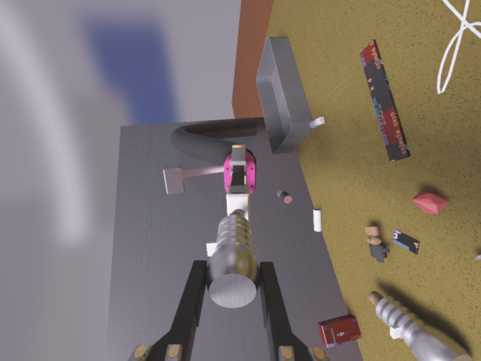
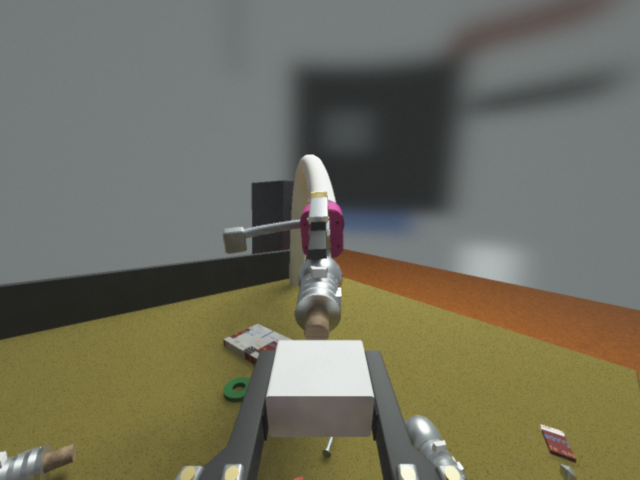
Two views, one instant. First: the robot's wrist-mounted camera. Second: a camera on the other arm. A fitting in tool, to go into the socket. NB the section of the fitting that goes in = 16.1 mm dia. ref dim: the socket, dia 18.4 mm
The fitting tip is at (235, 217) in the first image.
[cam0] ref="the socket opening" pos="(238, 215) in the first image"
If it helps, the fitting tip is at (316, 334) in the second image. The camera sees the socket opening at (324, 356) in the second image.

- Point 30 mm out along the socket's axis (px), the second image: (323, 322)
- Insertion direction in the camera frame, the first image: [0.01, -0.34, 0.94]
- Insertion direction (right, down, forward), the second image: [0.00, 0.35, -0.94]

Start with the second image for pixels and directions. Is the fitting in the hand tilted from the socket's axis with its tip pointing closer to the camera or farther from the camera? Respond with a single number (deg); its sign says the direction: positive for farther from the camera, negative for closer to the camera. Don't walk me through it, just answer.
-1
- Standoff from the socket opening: 13.5 mm
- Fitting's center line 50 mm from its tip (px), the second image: (319, 293)

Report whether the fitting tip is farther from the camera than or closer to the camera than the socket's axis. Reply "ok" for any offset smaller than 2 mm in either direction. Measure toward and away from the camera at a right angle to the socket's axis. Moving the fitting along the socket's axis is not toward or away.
Closer

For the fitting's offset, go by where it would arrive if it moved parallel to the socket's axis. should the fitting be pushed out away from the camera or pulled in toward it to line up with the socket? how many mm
pushed out away from the camera, 4.0 mm
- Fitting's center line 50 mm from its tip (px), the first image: (234, 248)
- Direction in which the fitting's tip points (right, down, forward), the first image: [-0.01, -0.36, 0.93]
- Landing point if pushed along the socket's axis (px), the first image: (235, 212)
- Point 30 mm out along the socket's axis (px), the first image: (238, 230)

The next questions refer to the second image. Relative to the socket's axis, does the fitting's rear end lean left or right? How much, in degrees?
Right, 2°

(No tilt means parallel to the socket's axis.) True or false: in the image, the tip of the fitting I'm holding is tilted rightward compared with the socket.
False
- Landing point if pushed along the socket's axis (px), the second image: (316, 350)

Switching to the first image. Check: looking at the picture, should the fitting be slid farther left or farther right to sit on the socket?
Farther right

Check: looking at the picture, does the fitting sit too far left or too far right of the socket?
Too far left
